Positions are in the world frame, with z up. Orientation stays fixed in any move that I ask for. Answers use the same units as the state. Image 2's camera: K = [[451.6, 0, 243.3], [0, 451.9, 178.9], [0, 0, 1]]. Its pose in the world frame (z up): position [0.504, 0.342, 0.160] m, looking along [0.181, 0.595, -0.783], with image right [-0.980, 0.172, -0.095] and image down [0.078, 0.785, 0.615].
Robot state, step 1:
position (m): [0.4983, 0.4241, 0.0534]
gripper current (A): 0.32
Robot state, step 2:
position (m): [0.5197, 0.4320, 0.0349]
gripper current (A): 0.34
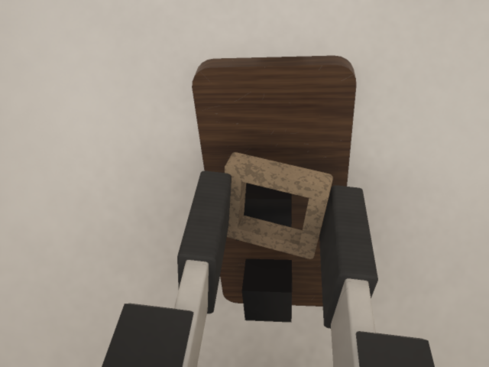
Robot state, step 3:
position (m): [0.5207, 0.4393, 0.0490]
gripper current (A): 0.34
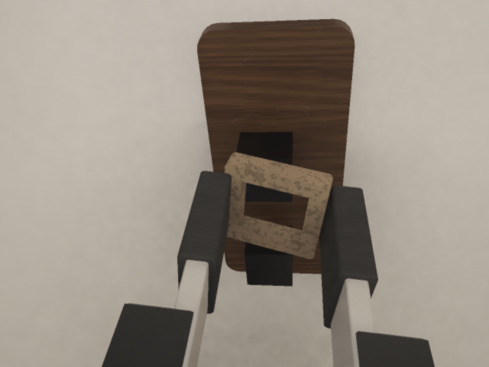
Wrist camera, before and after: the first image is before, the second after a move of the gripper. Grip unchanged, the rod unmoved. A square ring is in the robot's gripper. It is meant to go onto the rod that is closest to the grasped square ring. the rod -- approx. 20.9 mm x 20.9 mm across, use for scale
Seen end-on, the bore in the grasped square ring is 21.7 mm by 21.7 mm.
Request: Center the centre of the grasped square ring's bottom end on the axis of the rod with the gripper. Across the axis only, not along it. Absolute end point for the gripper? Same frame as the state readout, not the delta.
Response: [0.5267, 0.4453, 0.0490]

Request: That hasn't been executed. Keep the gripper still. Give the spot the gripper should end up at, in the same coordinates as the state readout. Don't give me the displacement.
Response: [0.5207, 0.4393, 0.0490]

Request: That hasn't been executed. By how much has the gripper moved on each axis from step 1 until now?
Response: [0.0224, 0.0152, -0.0044]
